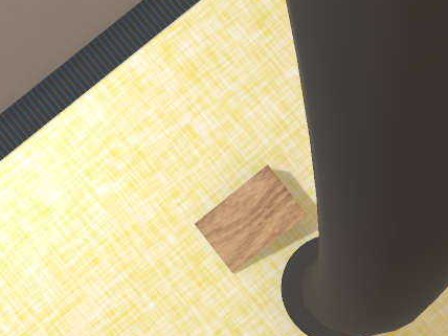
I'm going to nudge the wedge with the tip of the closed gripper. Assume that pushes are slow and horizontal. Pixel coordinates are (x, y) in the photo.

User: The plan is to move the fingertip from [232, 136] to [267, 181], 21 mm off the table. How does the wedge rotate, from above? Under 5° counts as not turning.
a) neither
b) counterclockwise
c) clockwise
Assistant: c
